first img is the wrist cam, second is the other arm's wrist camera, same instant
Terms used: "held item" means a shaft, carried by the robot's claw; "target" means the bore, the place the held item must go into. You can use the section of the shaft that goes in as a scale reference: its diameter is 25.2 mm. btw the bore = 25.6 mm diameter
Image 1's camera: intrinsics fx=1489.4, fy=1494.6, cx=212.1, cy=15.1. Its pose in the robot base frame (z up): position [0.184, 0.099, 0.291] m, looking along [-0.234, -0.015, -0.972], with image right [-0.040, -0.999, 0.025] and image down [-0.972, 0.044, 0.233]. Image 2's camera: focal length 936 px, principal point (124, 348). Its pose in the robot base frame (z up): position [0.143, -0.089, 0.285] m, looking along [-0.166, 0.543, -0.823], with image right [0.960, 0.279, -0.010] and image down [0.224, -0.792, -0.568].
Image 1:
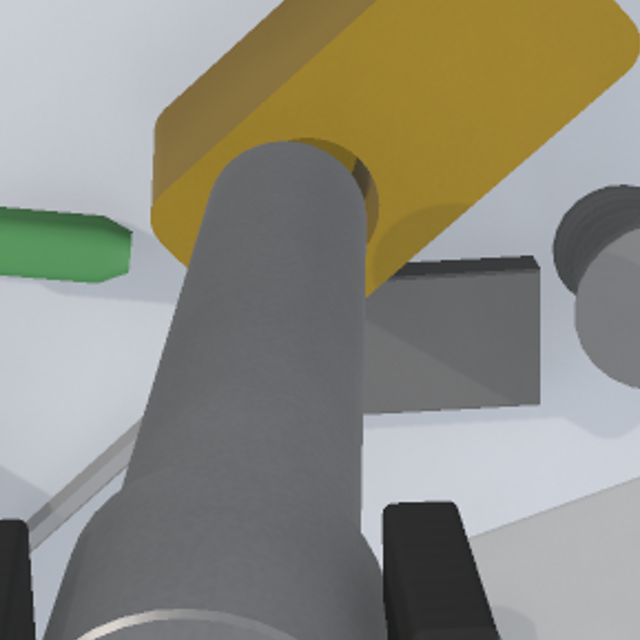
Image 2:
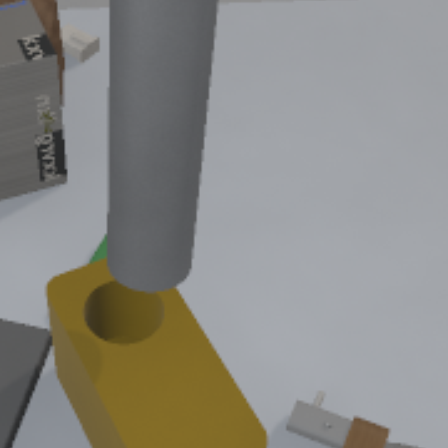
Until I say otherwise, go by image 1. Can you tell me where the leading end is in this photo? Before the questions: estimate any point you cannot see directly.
(286, 217)
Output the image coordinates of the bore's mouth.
(305, 208)
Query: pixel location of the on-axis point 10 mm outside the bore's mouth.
(310, 230)
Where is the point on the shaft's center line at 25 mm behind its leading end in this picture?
(276, 282)
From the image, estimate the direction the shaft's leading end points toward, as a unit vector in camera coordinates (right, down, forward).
[0.11, -0.24, 0.96]
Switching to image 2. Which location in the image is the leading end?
(149, 262)
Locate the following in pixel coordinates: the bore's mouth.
(124, 311)
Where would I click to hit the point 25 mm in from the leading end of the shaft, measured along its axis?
(153, 196)
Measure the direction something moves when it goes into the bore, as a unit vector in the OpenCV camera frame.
[0.01, 0.57, 0.82]
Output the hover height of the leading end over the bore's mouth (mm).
20.7
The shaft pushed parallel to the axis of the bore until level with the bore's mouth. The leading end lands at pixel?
(148, 304)
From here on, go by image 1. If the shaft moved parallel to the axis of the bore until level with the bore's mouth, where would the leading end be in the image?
(277, 172)
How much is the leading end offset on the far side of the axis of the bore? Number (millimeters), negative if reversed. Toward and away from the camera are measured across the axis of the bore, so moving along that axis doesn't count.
-7.4
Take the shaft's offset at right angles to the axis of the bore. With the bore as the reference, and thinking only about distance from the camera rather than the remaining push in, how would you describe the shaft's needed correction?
Further from the camera
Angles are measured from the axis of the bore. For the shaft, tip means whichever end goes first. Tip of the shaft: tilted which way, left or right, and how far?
7° to the right
